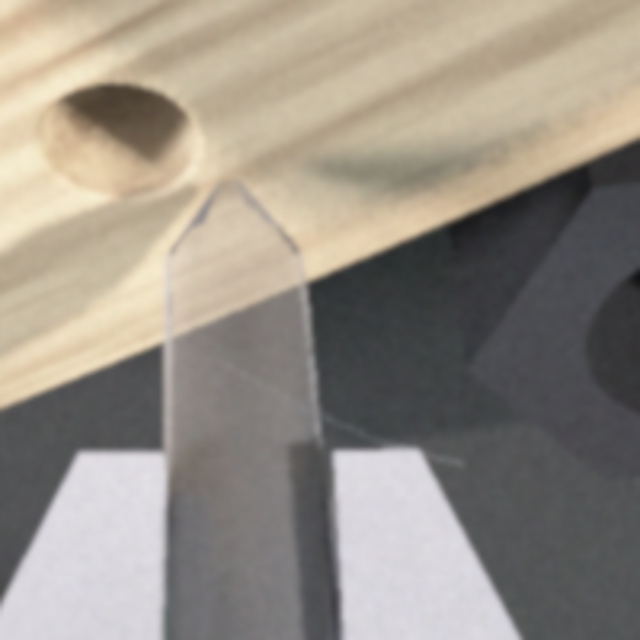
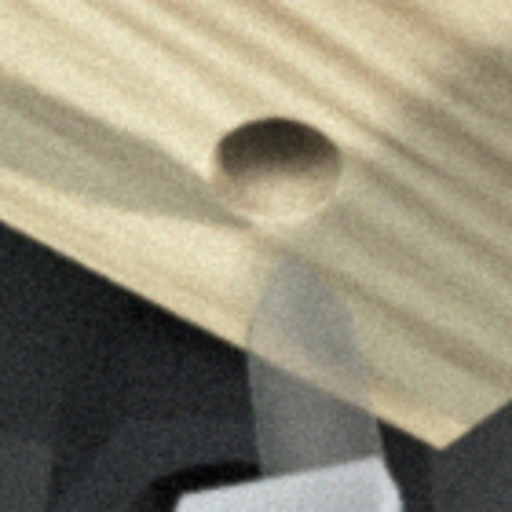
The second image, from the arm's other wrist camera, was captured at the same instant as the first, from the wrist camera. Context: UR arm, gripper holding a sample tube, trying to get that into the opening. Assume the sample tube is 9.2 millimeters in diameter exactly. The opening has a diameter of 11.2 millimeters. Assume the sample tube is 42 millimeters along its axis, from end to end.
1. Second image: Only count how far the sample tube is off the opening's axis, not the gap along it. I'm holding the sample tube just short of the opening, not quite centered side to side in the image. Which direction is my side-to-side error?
Rightward.
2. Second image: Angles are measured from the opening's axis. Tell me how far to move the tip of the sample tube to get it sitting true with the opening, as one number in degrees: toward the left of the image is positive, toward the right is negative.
-7°
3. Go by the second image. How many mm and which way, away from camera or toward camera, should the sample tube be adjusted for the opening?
8 mm toward the camera.
